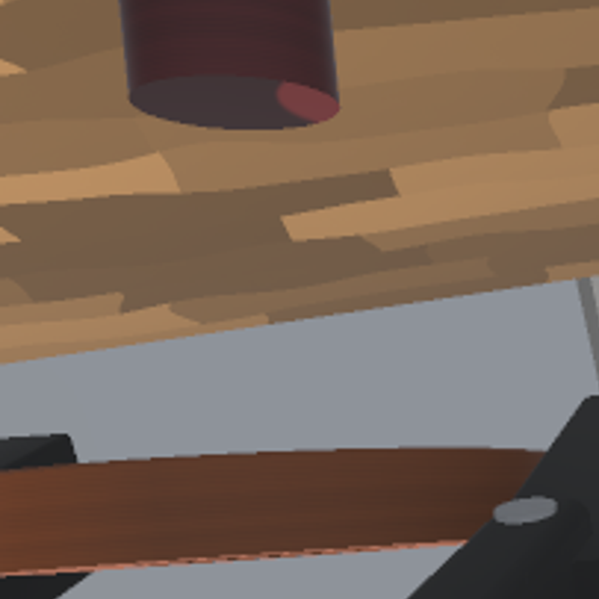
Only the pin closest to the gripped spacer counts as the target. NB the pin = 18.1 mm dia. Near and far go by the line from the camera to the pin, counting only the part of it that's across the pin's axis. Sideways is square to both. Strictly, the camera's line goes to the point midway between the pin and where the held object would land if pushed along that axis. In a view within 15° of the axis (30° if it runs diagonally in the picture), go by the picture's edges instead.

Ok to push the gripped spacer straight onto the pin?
Yes. It's lined up and straight, so guide it straight on.
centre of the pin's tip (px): (237, 104)
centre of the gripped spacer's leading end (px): (269, 472)
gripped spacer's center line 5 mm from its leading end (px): (275, 524)
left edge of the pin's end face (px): (128, 100)
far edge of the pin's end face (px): (239, 130)
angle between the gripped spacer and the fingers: 71°
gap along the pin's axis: 35 mm
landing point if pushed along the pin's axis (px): (232, 101)
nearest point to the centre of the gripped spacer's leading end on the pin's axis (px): (274, 472)
